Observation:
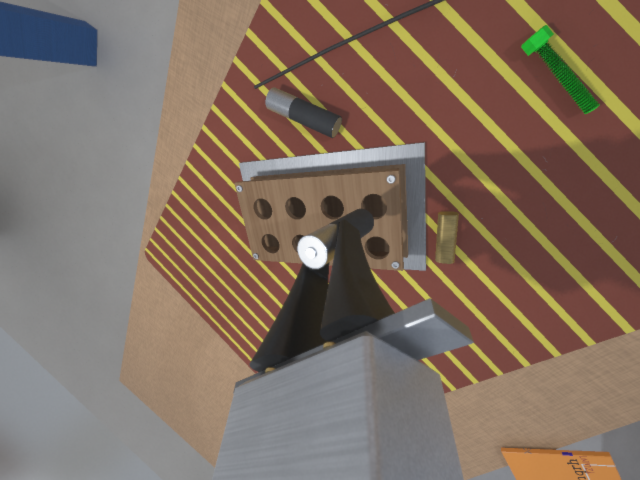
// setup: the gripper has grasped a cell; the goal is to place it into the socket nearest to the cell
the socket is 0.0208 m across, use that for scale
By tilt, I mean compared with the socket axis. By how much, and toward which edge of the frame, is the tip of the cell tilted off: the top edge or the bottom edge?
3.7° toward the bottom edge
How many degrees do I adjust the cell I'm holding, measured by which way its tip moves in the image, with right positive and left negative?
-7.1°
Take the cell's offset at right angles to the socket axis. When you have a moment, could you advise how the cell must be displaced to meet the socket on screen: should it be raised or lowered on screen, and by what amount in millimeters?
Raised, 1.6 mm
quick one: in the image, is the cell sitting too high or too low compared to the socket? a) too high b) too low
b
